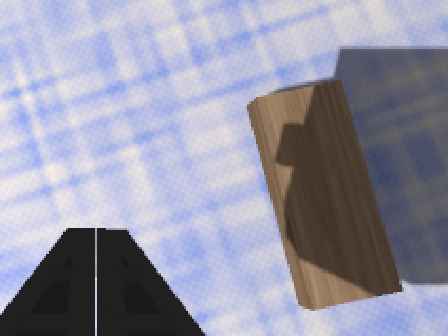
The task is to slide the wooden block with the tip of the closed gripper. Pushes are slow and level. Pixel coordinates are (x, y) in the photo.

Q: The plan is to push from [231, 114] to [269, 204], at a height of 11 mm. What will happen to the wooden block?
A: It slides along with almost no turn.
